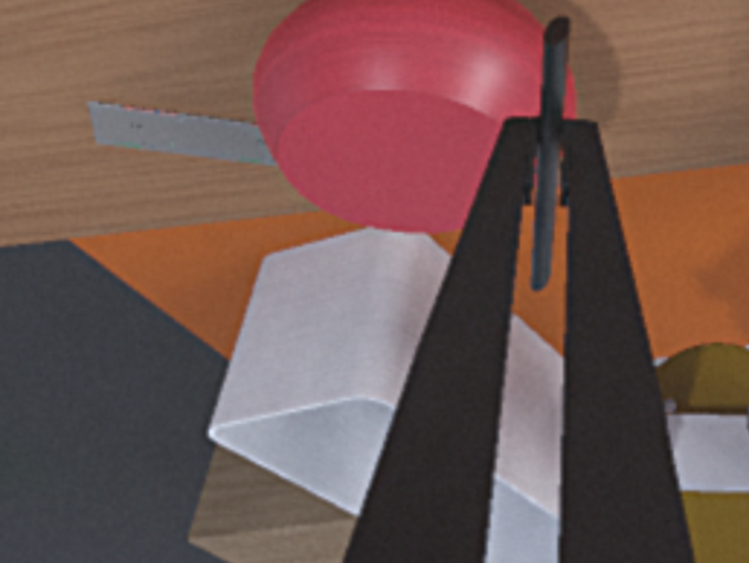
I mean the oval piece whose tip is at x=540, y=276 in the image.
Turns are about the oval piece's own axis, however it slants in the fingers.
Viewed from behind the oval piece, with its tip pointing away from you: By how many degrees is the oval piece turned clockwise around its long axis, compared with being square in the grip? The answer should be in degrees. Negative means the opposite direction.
20
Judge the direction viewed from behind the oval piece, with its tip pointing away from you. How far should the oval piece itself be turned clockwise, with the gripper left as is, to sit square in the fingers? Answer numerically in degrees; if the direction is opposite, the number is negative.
-20
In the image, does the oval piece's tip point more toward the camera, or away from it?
Away
